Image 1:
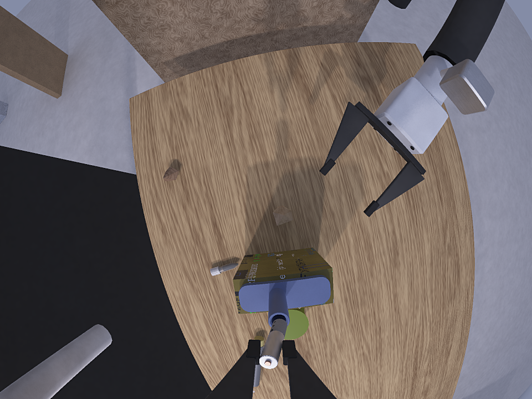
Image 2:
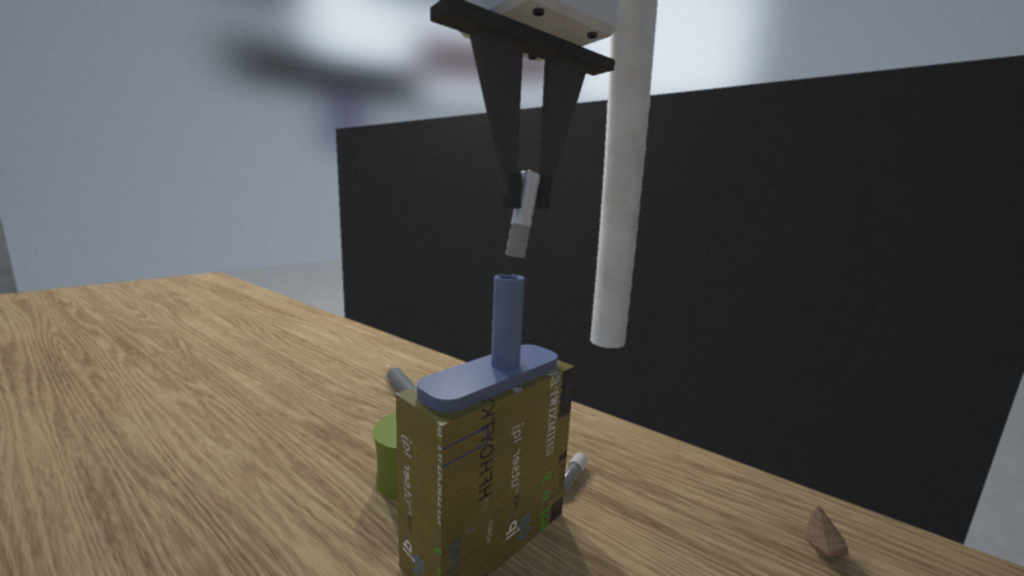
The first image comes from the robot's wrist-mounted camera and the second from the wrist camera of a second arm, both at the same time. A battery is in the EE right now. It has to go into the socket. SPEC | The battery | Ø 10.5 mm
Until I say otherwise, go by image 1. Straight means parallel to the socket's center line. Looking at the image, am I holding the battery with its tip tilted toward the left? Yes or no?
No
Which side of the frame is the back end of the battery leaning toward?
Left
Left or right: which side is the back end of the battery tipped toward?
Left
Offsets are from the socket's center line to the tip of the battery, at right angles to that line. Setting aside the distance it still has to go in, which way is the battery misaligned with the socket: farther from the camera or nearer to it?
Nearer
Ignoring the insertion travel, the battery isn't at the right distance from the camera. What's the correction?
Move it farther from the camera.
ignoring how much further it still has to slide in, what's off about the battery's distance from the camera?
it's too close
